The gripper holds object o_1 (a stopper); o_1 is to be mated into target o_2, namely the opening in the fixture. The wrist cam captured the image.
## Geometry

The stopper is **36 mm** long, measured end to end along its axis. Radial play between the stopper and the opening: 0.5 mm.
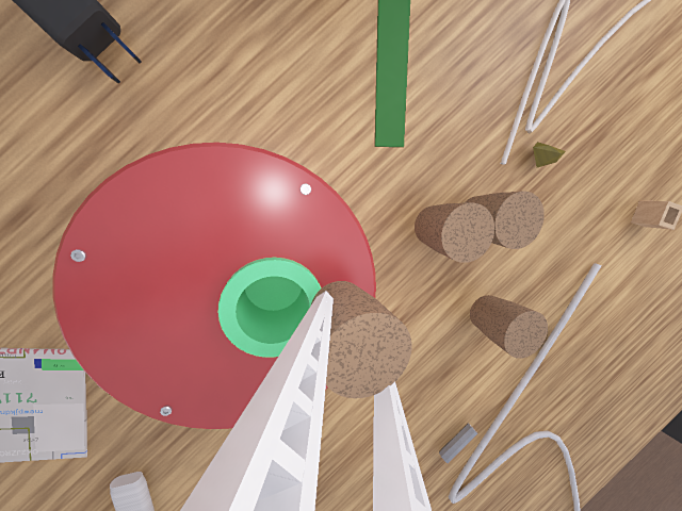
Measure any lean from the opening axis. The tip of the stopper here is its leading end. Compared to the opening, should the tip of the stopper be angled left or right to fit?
Right.

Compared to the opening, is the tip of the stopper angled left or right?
Left.

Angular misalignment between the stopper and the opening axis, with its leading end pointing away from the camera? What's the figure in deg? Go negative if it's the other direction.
-4

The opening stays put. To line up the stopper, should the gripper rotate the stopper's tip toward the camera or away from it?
Rotate the tip 4° away from the camera.

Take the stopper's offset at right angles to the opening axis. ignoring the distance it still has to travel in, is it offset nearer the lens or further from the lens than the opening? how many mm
further from the lens, 6.2 mm

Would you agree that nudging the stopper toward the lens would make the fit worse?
No

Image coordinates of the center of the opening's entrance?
[273, 310]

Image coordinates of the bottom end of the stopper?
[338, 307]

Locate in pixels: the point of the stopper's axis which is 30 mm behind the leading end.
[361, 347]

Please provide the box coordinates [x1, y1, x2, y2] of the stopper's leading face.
[310, 281, 365, 333]

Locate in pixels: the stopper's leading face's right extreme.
[364, 299]

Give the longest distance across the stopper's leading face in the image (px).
57 px

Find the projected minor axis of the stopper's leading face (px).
49 px

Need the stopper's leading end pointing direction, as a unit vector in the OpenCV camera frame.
[-0.27, -0.27, 0.92]

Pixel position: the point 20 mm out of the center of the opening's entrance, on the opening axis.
[273, 333]

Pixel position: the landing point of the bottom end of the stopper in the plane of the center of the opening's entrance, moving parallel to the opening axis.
[337, 305]

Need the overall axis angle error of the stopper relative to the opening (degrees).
4°
